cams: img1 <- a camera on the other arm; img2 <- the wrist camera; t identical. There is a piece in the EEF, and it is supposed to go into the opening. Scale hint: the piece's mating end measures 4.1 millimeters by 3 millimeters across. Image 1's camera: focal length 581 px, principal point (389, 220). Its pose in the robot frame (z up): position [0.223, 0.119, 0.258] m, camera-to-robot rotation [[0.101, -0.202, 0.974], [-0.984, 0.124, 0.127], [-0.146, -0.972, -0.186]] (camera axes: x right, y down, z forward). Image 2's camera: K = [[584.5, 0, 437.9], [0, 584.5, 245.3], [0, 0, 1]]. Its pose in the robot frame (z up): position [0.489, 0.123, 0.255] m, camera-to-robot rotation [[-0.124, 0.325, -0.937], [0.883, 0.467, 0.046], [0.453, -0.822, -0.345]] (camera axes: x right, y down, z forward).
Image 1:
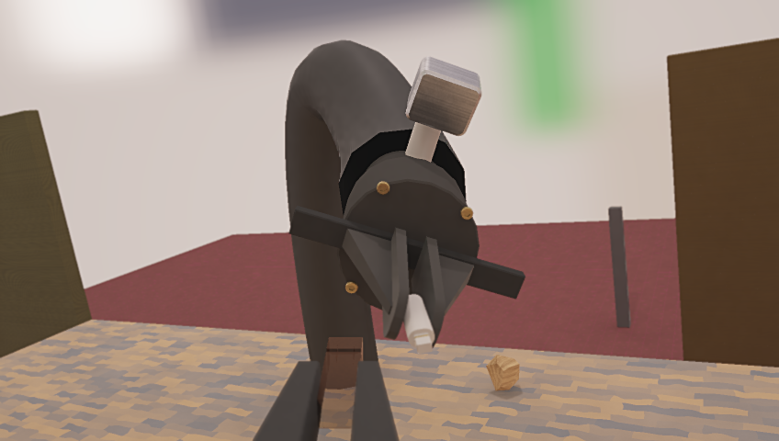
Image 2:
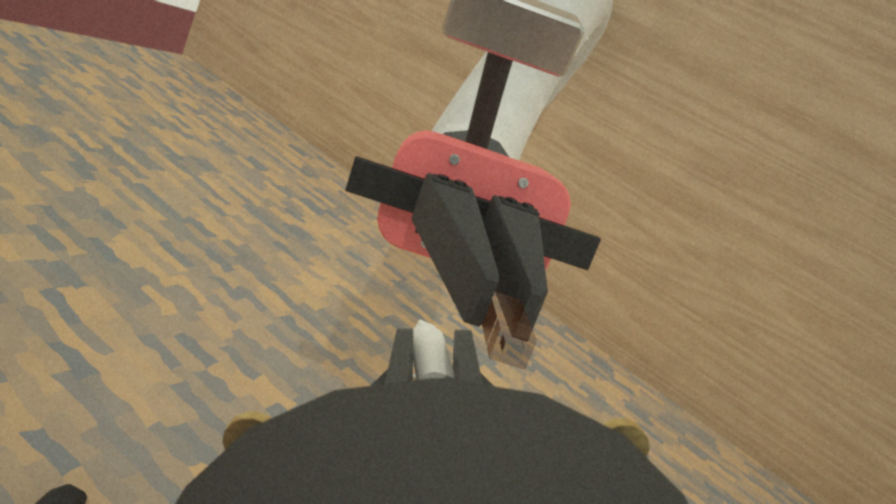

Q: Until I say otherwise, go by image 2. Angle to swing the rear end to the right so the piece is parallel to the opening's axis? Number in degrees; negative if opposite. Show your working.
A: Tip at (424, 327)
20 mm back along its center line: (434, 370)
If it were straight, that would be at (423, 368)
The difference has a component of 10.5 px to the right
At about 5.19 px/mm, that's 10.5 / 5.19 = 2.0 mm
Its rear end leans asin(2.0 / 20) = 6° that way, so its tip points to the left
=> -6
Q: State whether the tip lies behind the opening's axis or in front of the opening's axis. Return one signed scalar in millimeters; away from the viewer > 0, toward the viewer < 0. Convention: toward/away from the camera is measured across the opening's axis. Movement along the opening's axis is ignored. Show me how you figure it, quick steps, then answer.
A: Image 2: tip at (424, 327), opening at (513, 350)
Image 1: tip at (424, 348), opening at (346, 349)
Let g be the gap along the axis, d the offset away from image 2's camera, and s the offset to the right in image 2
s ≈ -19.3 mm
In image 2 it looks -10.3 mm out along the axis: 0.44 g + 0.89 d + 0.14 s = -10.3
In image 1 it looks 2.8 mm out along the axis: 0.52 g - 0.81 d + 0.28 s = 2.8
Solving: g = 1.4 mm, d = -9.2 mm
=> -9.2
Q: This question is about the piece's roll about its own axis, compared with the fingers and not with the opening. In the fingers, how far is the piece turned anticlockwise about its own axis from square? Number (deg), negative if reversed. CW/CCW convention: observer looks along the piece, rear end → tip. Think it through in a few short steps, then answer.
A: Across its tip, its midline runs from (416, 324) to (432, 331)
Square in the fingers, that would run from (415, 328) to (433, 327)
So it's rolled about 25° clockwise
=> -25
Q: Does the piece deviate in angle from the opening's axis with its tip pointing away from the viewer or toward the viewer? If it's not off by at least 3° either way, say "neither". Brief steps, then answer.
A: Tip at (424, 327)
20 mm back along its center line: (434, 370)
If it were straight, that would be at (423, 368)
The difference has a component of 3.5 px away from the viewer
At about 4.76 px/mm, that's 3.5 / 4.76 = 0.7 mm
Its rear end leans asin(0.7 / 20) = 2° that way, so its tip points toward the viewer
=> neither
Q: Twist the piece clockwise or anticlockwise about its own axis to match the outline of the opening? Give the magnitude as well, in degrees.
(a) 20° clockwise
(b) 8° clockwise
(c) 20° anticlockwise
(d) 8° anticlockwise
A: d
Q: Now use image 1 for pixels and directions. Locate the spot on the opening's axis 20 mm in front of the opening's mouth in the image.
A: (350, 314)
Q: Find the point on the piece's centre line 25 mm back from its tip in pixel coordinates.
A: (411, 305)
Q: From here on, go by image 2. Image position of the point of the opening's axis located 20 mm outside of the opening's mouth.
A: (526, 393)
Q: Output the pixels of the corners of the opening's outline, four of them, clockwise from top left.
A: (506, 340), (525, 346), (519, 359), (501, 354)
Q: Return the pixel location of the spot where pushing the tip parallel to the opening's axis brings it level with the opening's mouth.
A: (424, 325)
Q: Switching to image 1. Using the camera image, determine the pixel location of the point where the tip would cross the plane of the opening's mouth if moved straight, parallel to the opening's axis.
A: (425, 351)
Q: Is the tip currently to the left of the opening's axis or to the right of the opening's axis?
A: right
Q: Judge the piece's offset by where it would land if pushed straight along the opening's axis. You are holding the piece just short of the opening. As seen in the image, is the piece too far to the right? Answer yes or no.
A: Yes
